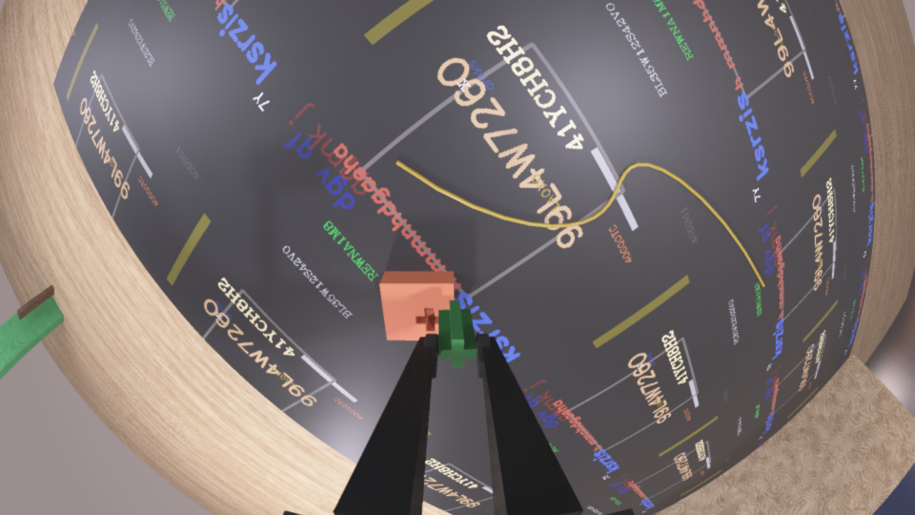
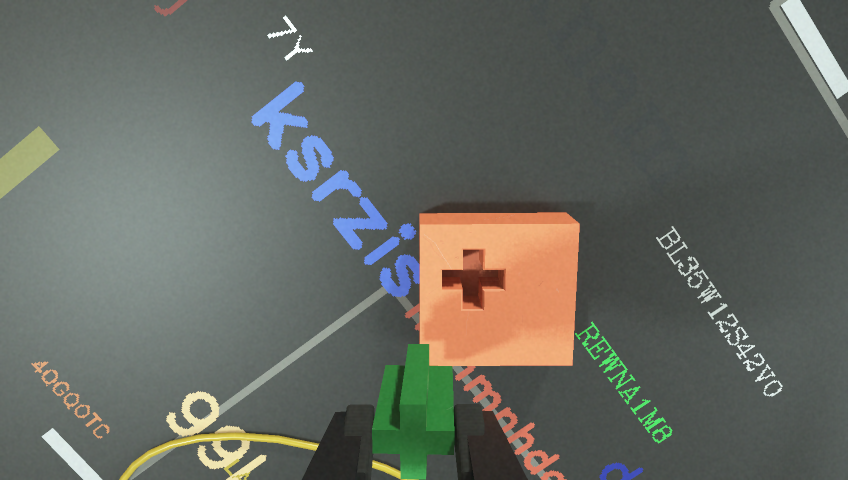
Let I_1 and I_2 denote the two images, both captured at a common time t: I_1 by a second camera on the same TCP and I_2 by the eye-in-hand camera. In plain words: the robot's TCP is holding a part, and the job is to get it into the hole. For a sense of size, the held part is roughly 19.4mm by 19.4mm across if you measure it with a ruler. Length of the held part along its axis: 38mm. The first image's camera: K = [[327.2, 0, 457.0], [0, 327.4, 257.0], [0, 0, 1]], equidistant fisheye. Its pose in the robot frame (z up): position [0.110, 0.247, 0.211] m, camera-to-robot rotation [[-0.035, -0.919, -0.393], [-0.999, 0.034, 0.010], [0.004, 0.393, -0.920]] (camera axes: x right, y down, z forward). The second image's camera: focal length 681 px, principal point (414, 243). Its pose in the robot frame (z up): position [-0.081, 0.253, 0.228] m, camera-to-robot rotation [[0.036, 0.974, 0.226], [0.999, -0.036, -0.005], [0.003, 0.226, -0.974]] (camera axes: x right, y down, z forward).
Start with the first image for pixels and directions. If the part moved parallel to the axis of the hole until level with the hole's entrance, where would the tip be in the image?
(454, 293)
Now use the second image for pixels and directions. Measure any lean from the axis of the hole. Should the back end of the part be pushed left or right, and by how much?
Right, 2.6°
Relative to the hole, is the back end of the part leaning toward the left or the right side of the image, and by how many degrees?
Toward the left side, 2.6 degrees
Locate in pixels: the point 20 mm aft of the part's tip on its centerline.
(416, 406)
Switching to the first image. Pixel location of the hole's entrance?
(430, 320)
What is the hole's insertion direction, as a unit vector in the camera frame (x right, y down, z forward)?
[0.00, -0.39, 0.92]
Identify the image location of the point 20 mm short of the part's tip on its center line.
(456, 333)
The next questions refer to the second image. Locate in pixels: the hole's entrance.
(473, 280)
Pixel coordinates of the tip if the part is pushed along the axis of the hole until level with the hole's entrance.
(418, 344)
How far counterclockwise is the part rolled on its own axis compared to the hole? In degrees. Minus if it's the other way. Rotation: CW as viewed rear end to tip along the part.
0.0
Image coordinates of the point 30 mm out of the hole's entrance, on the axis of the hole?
(482, 310)
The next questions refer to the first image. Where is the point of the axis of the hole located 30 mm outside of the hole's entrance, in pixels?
(427, 346)
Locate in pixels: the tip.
(454, 313)
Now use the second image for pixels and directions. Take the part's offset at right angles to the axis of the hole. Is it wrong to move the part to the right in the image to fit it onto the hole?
No
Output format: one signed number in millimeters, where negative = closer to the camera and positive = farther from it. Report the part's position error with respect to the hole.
19
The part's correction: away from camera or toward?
Toward the camera.
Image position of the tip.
(419, 375)
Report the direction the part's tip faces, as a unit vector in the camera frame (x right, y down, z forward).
[0.04, -0.22, 0.97]
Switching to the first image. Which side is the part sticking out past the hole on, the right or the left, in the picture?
right
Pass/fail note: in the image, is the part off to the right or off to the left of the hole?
Off to the right
